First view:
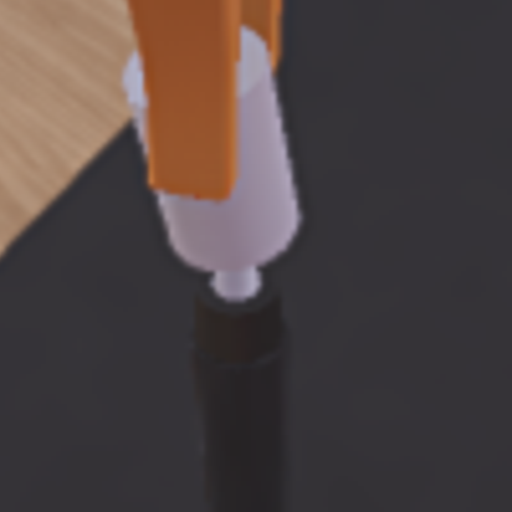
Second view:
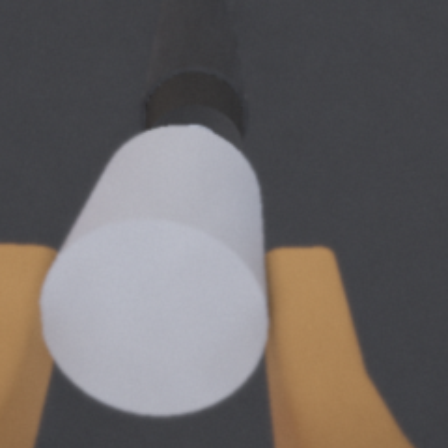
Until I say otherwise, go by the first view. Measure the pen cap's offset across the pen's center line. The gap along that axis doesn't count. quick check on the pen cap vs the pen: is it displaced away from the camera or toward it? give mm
toward the camera, 1.6 mm
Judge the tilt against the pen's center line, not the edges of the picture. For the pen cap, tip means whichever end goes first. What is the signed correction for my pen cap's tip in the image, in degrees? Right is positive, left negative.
-8°
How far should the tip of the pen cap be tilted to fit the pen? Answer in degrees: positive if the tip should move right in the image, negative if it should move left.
-8°
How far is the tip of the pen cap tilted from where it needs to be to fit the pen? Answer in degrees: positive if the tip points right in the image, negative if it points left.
+8°
